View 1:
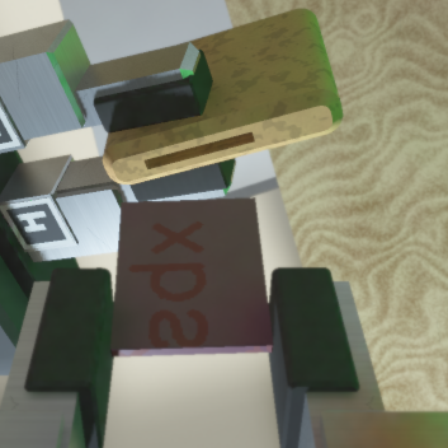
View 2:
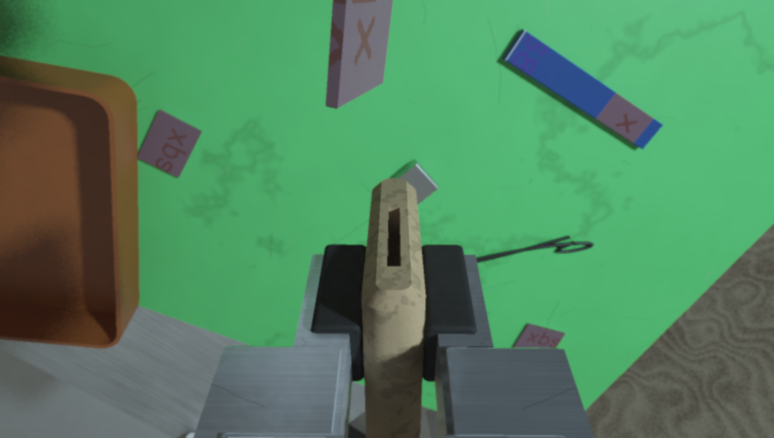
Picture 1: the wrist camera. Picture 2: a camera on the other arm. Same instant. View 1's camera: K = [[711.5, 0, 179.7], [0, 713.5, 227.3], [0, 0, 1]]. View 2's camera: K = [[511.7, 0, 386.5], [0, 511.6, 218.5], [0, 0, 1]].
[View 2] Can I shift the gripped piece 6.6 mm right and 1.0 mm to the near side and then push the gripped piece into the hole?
No. Tilt the gripped piece's back end 7° left, pivoting on its leading end. Turn it 16° counterclockwise, as seen from its back end. Then make that move, and push it straight in.
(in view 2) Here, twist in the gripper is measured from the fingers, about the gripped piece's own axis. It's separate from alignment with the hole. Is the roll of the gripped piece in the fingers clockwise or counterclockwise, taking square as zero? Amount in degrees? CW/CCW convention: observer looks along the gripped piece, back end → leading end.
2° counterclockwise
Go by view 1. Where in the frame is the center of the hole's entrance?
[198, 151]
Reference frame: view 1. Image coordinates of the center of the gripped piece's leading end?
[188, 203]
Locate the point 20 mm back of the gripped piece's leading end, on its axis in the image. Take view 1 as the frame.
[190, 289]
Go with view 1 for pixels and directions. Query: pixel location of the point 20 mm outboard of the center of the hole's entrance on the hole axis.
[196, 206]
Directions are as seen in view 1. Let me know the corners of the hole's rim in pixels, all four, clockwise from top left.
[143, 160], [252, 131], [255, 141], [147, 169]
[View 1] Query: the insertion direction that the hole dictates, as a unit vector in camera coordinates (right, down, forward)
[0.04, -0.62, 0.78]
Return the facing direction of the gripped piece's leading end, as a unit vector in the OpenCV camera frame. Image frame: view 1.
[-0.01, -0.71, 0.71]
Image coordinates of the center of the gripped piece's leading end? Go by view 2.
[357, 94]
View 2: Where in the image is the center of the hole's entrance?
[394, 233]
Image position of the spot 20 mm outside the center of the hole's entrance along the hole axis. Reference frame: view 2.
[394, 138]
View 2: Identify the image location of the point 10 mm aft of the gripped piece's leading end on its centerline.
[363, 35]
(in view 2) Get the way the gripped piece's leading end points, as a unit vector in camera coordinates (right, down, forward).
[-0.12, 0.89, 0.45]
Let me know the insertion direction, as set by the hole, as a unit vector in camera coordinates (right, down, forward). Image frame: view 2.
[0.00, 0.89, 0.46]
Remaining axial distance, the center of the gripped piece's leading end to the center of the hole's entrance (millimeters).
27.9 mm
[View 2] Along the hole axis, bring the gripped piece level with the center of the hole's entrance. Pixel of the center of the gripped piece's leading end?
[361, 231]
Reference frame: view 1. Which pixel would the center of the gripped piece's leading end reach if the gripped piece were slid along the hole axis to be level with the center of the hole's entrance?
[192, 124]
